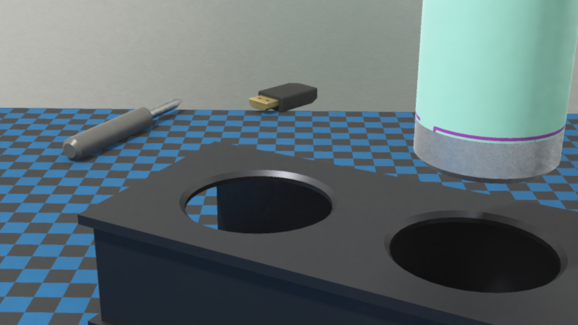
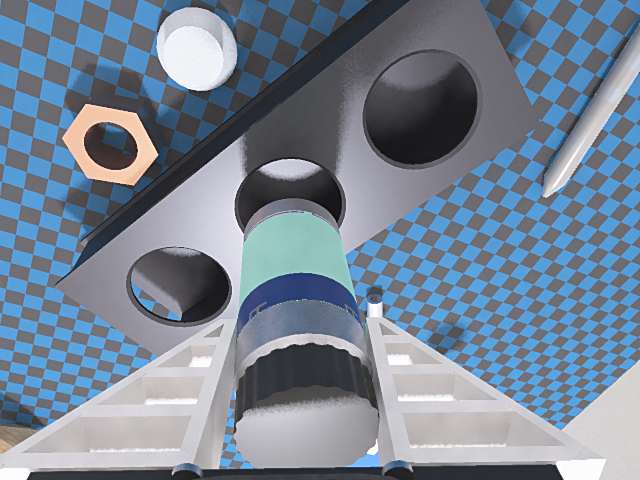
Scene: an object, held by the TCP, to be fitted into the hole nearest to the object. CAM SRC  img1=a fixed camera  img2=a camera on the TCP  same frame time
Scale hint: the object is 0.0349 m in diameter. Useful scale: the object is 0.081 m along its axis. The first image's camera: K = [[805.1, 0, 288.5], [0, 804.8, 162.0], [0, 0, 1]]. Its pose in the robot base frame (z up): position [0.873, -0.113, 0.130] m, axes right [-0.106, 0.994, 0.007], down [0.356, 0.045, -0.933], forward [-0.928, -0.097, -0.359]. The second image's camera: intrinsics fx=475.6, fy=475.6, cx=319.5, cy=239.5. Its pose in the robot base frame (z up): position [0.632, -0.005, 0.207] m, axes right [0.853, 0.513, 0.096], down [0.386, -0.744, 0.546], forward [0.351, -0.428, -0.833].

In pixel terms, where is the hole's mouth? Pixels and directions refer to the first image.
x=474, y=247
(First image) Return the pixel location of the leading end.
x=484, y=159
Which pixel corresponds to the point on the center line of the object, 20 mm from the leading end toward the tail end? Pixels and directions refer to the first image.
x=492, y=80
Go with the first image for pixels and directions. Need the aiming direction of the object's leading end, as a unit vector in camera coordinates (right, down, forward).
[-0.01, 0.93, 0.36]
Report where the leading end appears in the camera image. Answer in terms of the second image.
x=291, y=237
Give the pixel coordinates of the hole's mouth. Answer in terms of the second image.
x=290, y=209
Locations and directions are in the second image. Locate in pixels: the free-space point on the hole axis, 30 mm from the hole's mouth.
x=294, y=250
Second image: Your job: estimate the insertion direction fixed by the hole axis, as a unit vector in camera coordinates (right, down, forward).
[-0.10, -0.55, 0.83]
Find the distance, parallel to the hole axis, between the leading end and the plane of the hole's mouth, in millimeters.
23 mm
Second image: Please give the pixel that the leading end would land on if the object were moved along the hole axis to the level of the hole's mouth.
x=289, y=206
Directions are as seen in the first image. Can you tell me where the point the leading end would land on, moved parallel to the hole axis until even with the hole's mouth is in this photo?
x=476, y=245
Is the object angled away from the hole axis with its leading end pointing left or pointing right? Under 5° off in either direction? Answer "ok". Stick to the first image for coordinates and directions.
ok
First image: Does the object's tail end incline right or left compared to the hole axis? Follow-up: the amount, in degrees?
0.0°
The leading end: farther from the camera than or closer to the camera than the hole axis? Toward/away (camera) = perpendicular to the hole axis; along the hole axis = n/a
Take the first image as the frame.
farther
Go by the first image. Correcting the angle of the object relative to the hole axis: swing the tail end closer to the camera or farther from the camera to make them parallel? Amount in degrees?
0.0°
